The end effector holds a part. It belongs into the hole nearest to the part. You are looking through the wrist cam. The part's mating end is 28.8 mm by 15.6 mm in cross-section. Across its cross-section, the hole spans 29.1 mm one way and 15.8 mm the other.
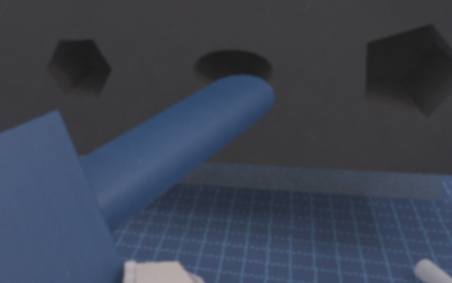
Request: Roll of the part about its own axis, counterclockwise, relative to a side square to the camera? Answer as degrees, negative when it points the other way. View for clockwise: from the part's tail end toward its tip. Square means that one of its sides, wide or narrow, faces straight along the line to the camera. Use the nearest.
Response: -13
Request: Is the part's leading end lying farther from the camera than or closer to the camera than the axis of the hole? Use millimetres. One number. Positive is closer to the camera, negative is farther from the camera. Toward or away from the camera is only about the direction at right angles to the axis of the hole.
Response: +0.6
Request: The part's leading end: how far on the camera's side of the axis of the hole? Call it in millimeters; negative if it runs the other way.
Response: +0.6
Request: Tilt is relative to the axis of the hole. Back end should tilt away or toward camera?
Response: toward
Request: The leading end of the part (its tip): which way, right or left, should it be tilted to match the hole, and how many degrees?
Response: Left, 24°
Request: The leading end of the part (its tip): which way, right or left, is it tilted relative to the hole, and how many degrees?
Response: Right, 24°
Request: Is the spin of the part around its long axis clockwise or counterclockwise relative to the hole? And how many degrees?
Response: Counterclockwise, 26°
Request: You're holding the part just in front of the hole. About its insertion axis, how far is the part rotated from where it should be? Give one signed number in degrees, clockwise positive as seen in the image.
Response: -26°
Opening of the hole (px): (231, 70)
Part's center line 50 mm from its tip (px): (126, 172)
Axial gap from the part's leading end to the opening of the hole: 33.6 mm
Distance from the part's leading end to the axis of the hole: 2.4 mm
